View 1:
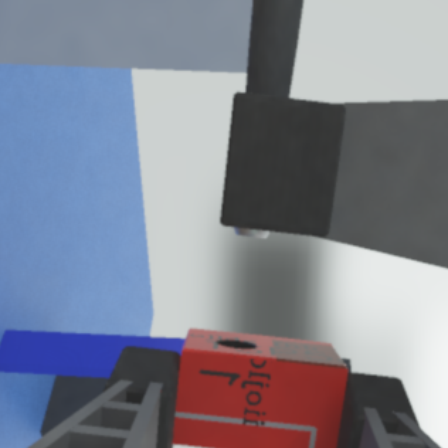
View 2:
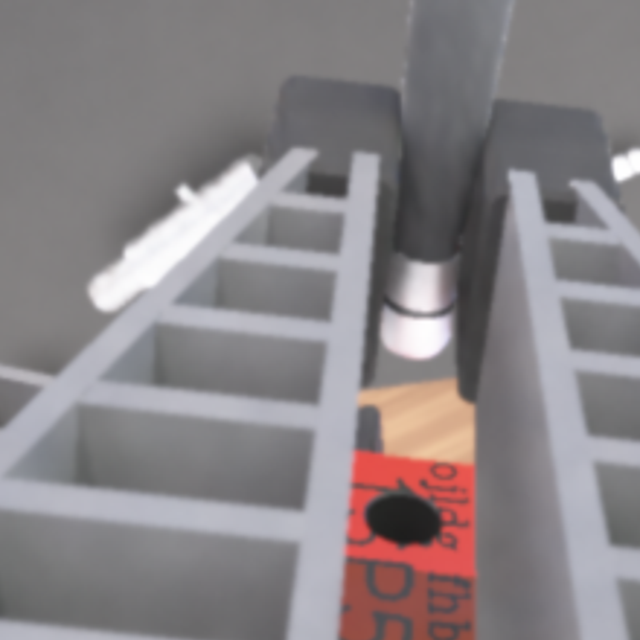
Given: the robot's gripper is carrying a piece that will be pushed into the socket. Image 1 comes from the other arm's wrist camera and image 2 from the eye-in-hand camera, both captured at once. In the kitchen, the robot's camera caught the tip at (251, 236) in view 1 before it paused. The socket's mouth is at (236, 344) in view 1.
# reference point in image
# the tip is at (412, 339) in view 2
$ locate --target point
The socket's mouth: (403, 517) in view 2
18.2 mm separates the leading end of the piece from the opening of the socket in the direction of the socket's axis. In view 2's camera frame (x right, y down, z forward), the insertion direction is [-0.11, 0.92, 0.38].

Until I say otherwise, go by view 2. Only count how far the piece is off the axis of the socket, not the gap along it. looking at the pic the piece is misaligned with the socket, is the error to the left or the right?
to the left
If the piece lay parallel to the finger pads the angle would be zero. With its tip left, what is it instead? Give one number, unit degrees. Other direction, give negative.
0
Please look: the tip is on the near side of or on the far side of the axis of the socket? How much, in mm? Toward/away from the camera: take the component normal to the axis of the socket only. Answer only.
Near side, 0.4 mm
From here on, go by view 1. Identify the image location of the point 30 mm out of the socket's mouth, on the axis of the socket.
(257, 160)
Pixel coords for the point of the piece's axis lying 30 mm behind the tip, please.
(273, 38)
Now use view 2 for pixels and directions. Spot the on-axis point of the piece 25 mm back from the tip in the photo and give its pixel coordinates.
(453, 60)
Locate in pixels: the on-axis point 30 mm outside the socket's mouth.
(447, 213)
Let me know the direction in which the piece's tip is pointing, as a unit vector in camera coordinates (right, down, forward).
[-0.12, 0.92, 0.38]
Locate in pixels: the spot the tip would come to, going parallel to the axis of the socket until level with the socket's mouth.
(387, 517)
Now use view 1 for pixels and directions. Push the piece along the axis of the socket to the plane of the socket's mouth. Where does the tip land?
(238, 346)
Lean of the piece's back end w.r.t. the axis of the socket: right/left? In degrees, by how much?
0°
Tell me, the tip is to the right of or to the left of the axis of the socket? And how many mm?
Right, 0.3 mm
